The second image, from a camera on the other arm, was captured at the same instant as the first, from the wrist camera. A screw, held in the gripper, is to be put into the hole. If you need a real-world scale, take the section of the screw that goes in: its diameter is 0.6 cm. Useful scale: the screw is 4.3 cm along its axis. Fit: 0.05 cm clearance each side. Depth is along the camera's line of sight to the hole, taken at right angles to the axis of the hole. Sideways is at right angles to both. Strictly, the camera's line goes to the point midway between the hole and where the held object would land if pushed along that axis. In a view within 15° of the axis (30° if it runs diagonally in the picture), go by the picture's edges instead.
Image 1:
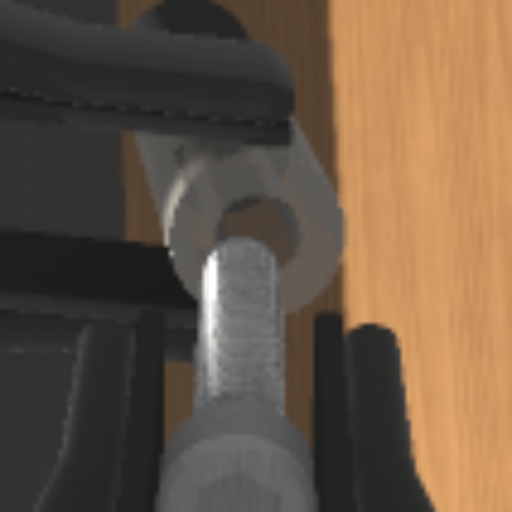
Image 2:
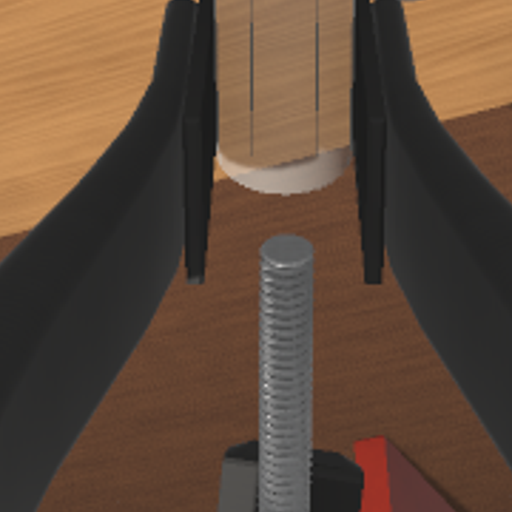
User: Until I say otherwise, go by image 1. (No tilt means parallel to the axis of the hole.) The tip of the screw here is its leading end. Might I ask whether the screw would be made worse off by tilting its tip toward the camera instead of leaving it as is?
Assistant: No
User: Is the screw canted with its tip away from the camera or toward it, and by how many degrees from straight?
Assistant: Tip away from the camera, 3°
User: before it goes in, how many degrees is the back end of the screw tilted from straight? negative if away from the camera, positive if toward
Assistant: +3°
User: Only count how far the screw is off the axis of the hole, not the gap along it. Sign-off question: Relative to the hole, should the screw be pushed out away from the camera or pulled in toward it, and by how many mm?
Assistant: Out away from the camera, 1.5 mm
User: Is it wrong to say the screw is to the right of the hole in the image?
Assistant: Yes
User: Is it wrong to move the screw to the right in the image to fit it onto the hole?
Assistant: No
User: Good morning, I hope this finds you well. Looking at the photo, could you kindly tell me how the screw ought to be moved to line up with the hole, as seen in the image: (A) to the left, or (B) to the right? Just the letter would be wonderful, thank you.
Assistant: B
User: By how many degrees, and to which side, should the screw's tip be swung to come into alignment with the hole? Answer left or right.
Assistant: 7 degrees, left
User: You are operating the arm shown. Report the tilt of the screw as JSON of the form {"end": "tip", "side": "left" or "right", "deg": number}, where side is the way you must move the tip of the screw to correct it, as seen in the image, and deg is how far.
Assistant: {"end": "tip", "side": "left", "deg": 7}
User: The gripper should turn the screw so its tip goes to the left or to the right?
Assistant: So the tip goes to the left.
